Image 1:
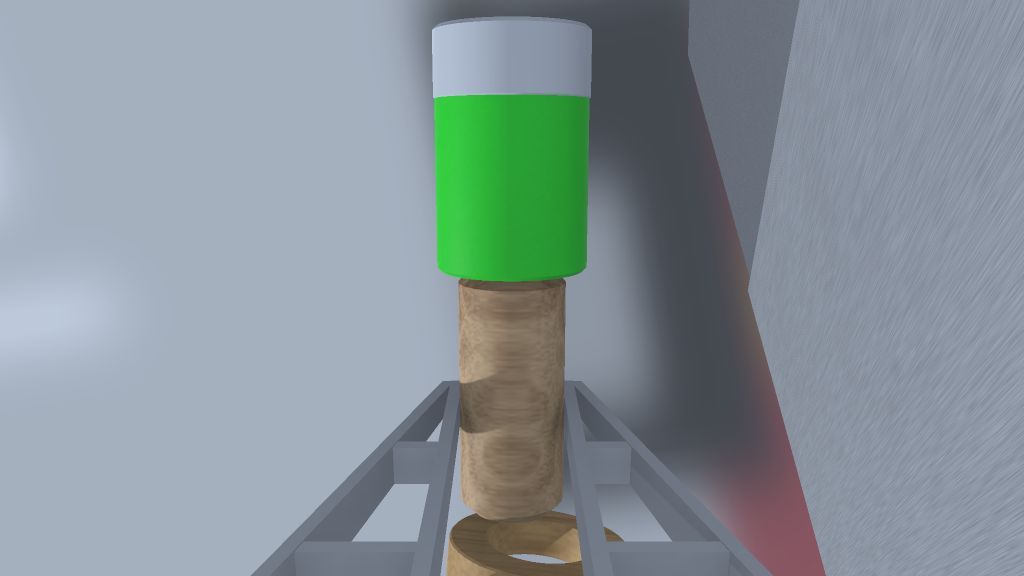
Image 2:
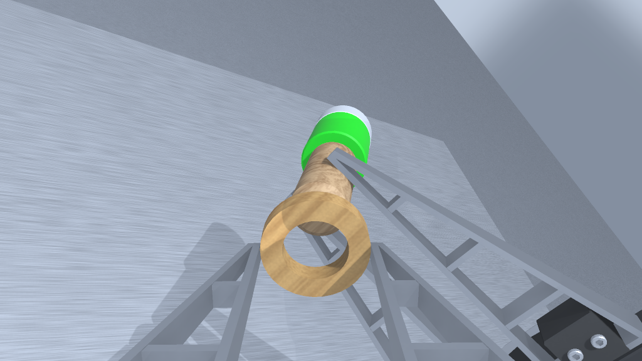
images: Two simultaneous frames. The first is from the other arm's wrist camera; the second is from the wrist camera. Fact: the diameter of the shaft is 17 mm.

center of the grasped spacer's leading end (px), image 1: [540, 540]
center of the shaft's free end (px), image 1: [512, 504]
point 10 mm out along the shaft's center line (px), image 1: [512, 560]
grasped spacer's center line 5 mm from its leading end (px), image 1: [537, 569]
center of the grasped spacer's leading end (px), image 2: [315, 239]
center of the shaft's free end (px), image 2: [317, 212]
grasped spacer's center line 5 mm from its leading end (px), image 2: [315, 248]
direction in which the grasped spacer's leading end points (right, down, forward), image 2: [-0.01, -0.39, 0.92]
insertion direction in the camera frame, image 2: [0.14, -0.38, 0.91]
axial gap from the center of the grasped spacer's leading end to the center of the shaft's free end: 4.1 mm
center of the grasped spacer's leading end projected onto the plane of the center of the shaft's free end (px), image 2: [317, 232]
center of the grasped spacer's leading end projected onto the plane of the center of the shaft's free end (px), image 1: [540, 516]
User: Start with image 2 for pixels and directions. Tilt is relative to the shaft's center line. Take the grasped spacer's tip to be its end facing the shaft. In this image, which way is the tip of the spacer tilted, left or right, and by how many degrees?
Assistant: Left, 8 degrees
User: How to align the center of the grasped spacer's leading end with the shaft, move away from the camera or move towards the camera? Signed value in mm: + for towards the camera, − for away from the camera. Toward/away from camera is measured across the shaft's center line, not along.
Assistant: 6.0
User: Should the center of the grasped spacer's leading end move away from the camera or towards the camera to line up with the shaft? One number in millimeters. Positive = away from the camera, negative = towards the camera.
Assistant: -6.0
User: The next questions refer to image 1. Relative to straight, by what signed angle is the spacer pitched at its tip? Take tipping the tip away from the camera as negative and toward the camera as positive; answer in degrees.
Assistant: -7°
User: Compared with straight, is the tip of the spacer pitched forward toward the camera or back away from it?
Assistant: The tip is pitched back away from the camera.
